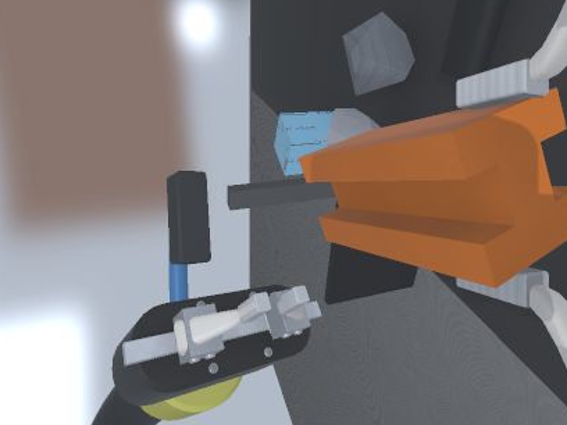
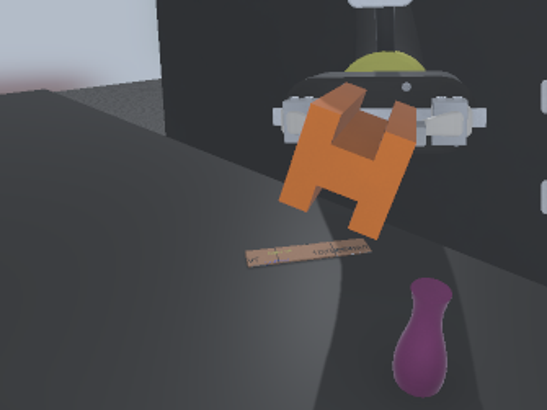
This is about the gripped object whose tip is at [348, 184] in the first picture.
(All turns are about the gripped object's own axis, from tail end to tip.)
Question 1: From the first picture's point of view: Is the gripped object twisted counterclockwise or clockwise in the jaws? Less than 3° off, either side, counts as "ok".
counterclockwise
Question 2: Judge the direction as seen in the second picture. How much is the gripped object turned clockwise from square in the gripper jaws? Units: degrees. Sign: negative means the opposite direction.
20
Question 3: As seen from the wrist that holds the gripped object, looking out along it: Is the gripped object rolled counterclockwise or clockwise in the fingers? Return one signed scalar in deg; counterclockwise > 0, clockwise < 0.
20
